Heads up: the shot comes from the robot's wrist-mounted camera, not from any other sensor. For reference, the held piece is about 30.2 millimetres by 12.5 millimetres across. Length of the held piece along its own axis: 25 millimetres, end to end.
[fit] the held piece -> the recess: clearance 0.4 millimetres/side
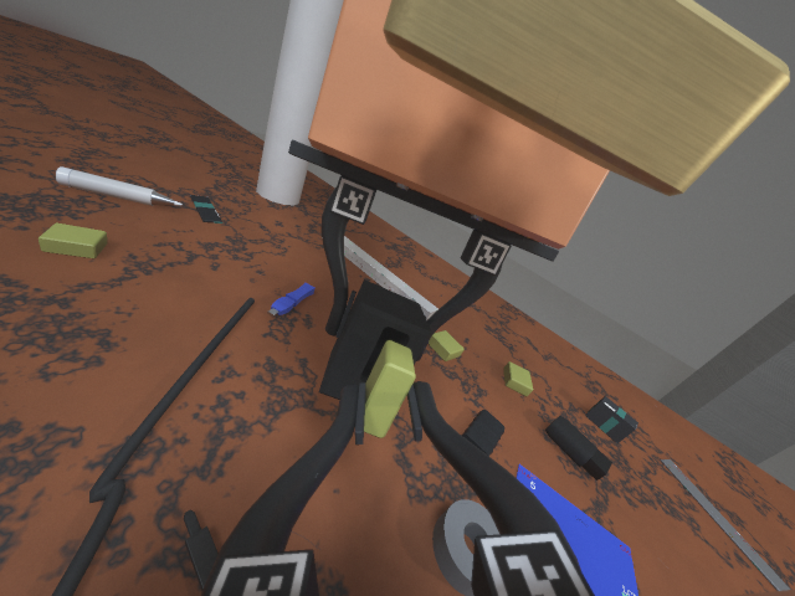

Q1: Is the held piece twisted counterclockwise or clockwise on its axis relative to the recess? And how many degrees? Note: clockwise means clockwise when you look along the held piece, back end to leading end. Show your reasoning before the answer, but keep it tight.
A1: Across its leading end, its midline runs from (375, 367) to (396, 376)
Matched to the recess, that would run from (375, 367) to (396, 376)
So it's rolled about 0°
So: 0°
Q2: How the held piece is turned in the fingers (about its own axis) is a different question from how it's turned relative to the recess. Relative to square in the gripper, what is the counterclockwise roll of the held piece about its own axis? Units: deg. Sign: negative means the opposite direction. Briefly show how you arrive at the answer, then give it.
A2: Across its leading end, its midline runs from (375, 367) to (396, 376)
Square in the fingers, that would run from (374, 372) to (397, 372)
So it's rolled about 26° clockwise
So: -26
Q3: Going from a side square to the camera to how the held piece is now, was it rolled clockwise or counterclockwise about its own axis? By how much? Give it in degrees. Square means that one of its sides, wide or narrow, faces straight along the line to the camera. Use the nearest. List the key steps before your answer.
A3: Across its leading end, its midline runs from (375, 367) to (396, 376)
Square to the camera, that would run from (374, 372) to (397, 372)
So it's rolled about 23° clockwise
So: 23° clockwise
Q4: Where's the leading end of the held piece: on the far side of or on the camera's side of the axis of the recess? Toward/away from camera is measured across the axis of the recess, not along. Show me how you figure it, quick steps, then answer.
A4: Leading end at (385, 372), recess at (384, 358)
Gap along the axis ≈ 7.2 mm
Pushed straight in, it lands at (385, 364)
Its miss has a component of 6.1 px away from the camera
Scale that way ≈ 1.89 px/mm
Offset = 6.1 / 1.89 = 3.2 mm
So: Far side
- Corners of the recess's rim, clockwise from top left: (385, 325), (411, 336), (383, 389), (358, 380)
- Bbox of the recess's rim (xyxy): [358, 325, 411, 389]
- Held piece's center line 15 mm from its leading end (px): (385, 389)
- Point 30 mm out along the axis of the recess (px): (386, 396)
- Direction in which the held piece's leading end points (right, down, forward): [-0.02, -0.22, 0.98]
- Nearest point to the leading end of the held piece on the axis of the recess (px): (384, 366)
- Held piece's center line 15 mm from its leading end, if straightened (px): (386, 391)
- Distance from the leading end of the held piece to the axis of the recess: 3.2 mm
